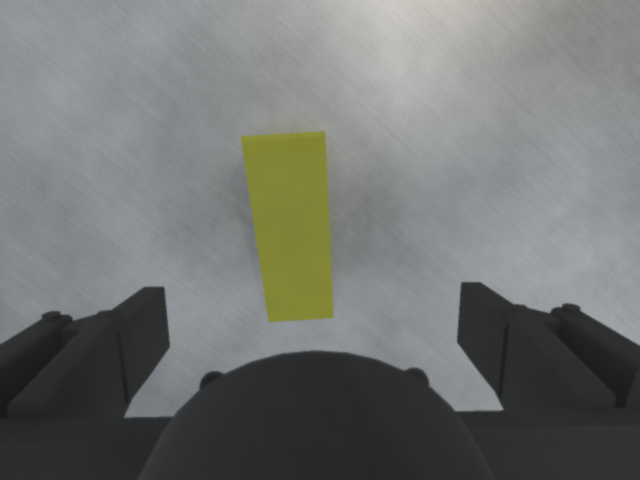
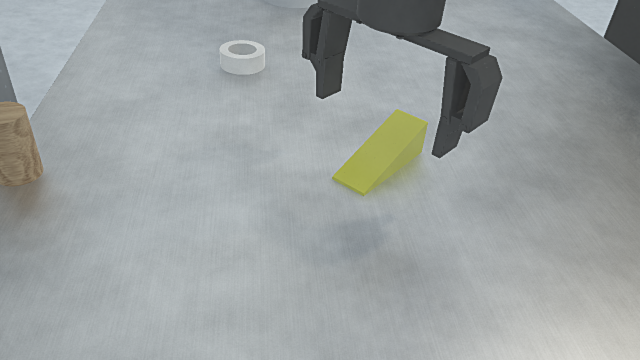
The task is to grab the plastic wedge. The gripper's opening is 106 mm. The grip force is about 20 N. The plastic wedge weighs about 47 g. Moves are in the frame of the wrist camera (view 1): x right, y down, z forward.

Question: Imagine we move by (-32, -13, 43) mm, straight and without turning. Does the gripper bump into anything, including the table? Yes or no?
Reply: No

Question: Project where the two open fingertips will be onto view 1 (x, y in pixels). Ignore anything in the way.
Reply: (131, 272) and (359, 269)

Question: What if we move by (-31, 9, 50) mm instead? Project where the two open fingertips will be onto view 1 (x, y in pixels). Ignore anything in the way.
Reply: (141, 316) and (361, 313)

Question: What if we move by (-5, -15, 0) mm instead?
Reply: (154, 274) and (446, 270)

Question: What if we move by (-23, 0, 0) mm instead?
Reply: (102, 317) and (394, 313)

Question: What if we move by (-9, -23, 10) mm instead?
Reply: (152, 254) and (425, 250)

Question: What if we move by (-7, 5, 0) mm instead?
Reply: (146, 330) and (438, 325)

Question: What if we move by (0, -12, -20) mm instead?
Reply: (143, 290) and (480, 285)
